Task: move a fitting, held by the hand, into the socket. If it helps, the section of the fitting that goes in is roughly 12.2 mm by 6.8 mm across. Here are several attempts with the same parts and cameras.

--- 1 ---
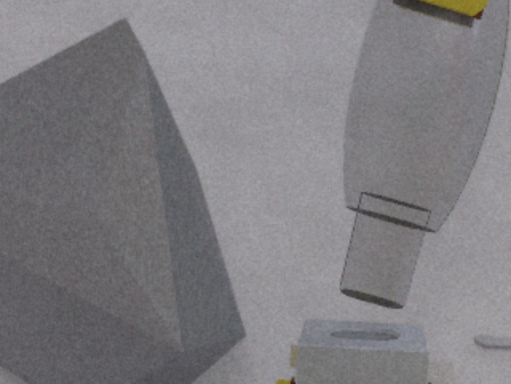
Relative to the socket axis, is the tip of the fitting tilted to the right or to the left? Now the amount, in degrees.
11° left

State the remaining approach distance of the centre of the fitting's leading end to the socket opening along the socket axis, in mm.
6.8 mm

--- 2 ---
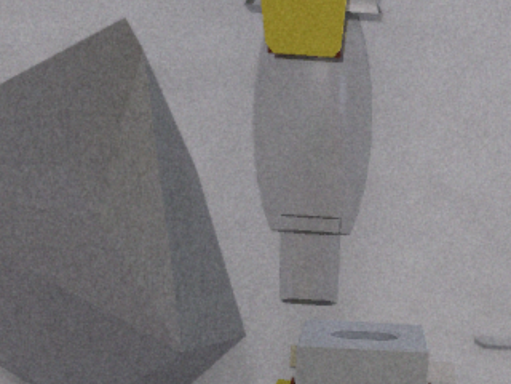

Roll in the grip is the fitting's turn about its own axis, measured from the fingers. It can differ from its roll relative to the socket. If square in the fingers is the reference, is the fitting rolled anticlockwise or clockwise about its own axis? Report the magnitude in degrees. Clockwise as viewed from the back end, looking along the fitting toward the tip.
0°

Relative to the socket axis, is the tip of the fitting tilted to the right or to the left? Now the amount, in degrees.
0°

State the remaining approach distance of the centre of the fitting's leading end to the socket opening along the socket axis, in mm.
0.3 mm

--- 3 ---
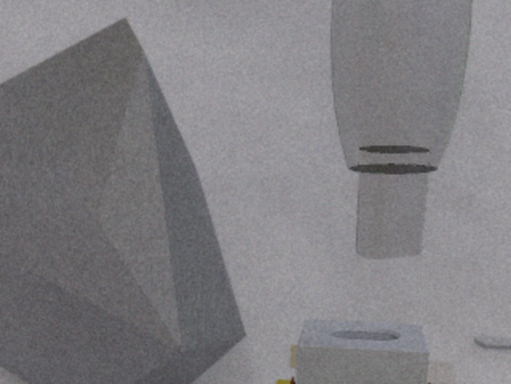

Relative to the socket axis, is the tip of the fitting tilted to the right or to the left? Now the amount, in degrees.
0°

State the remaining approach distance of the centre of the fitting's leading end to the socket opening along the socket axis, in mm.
14.7 mm

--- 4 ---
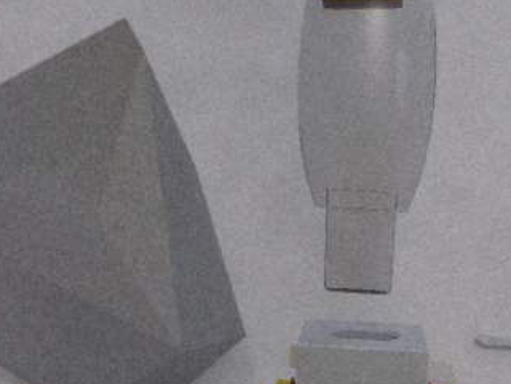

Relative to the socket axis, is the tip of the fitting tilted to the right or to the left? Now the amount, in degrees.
0°

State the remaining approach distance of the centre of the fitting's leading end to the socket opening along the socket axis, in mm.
7.6 mm

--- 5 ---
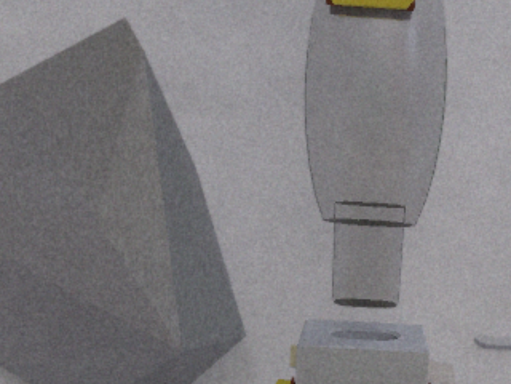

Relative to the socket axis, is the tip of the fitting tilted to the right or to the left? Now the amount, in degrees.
0°

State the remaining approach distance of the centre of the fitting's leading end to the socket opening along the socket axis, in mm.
5.6 mm

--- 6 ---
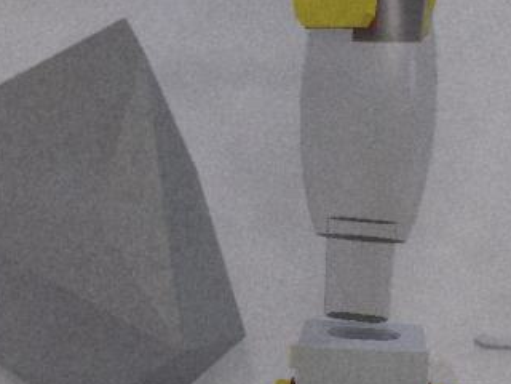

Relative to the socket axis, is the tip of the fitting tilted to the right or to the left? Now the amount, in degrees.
1° left

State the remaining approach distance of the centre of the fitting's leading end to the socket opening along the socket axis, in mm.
2.8 mm

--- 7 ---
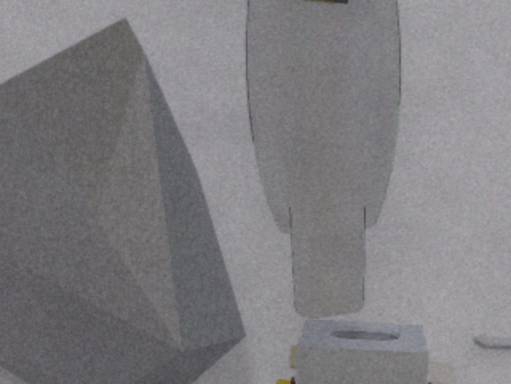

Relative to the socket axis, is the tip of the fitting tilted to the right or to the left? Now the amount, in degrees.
2° right

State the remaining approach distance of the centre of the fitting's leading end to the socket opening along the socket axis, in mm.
6.3 mm

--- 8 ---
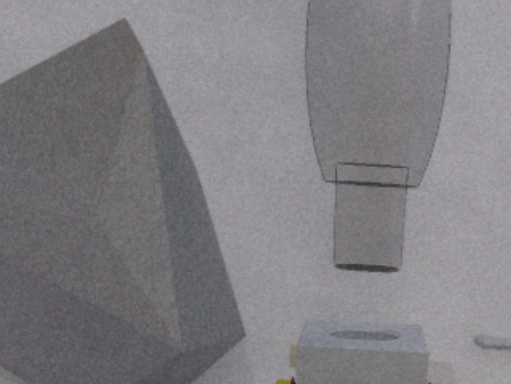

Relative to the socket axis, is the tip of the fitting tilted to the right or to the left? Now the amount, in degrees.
0°

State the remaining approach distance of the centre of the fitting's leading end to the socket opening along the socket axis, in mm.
11.9 mm
